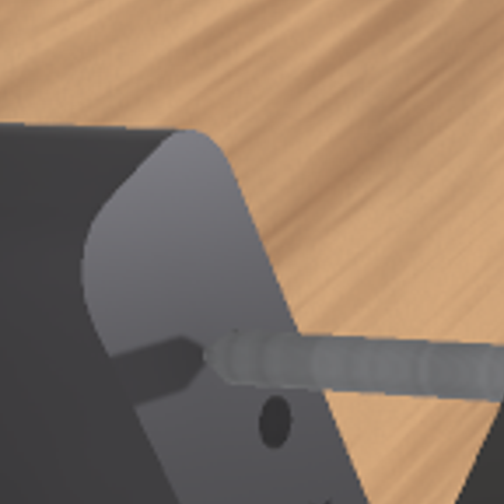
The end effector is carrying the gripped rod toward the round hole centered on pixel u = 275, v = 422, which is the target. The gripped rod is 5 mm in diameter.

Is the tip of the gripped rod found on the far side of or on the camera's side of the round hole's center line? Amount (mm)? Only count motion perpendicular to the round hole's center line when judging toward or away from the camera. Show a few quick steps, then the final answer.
Tip at (208, 355), round hole at (275, 422)
Gap along the axis ≈ 0.2 mm
Pushed straight in, it lands at (206, 355)
Its miss has a component of 73.7 px towards the camera
Scale that way ≈ 6.28 px/mm
Offset = 73.7 / 6.28 = 11.7 mm
Answer: Camera's side, 11.7 mm
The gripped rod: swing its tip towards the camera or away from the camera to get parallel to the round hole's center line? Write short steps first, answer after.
If it were straight, the gripped rod would be seen about 54° from end-on
It's seen about 49° from end-on
Its back end leans 54 - 49 = 5° towards the camera, so its tip points away from the camera
Answer: Towards
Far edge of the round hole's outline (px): (291, 423)
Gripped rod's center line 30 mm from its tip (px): (480, 372)
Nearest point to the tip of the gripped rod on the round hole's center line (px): (277, 422)
